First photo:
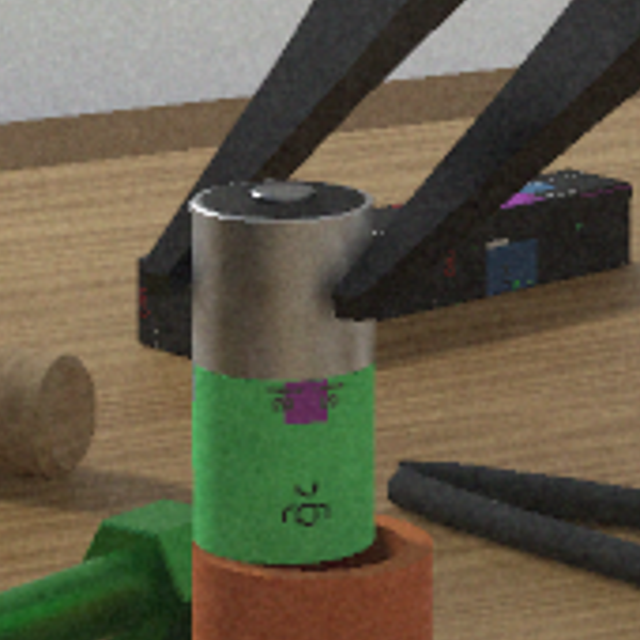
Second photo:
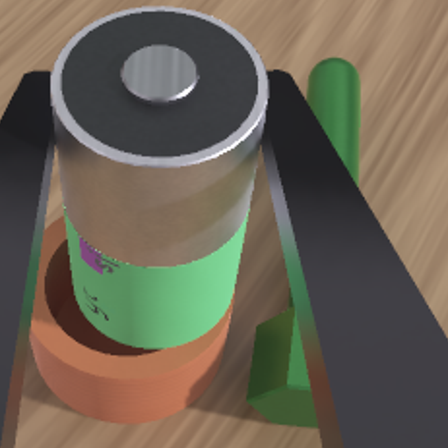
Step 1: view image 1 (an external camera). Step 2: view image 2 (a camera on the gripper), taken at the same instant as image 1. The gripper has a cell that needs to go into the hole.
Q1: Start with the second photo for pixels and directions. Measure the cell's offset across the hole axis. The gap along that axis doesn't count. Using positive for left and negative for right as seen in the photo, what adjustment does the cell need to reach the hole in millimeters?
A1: +4.3 mm

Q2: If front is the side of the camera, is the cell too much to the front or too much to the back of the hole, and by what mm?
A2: Too much to the back, 0.7 mm.
